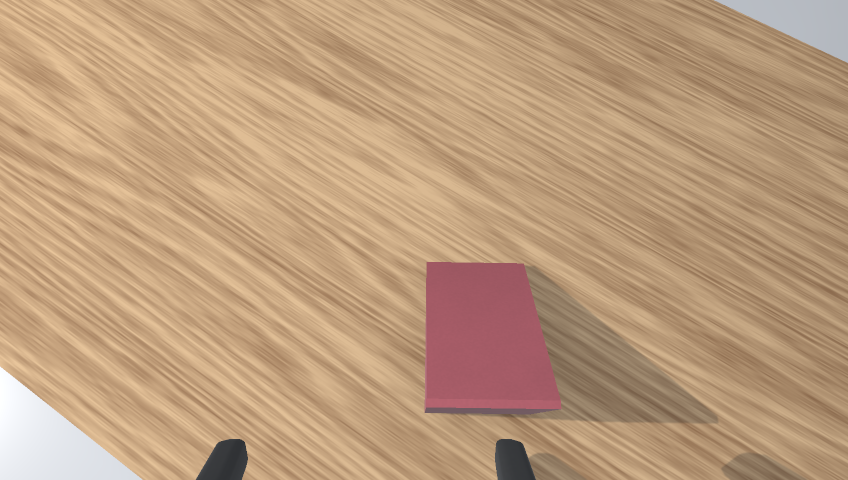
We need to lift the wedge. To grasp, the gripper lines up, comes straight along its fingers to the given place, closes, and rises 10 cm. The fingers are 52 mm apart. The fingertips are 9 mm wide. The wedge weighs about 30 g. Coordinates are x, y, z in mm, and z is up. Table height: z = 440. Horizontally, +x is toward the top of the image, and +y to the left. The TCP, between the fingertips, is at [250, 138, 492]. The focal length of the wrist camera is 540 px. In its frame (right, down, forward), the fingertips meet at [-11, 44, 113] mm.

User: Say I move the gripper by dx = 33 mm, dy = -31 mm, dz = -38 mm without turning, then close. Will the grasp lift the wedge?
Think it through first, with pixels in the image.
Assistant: Open fingertips: [402, 326] and [578, 326]
Their height above the table: 15 mm
Way in: clear.
The fingers overlap it by 35 mm from their tips.
Width at the pads: 32 mm
Once gripped, the pads press on it head-on.
Weight: about 30 g
Center of mass: [480, 351]
The pads can hold that.
Answer: Yes.

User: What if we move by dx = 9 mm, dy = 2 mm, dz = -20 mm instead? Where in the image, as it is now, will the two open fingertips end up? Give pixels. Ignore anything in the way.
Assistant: [267, 408] and [474, 408]
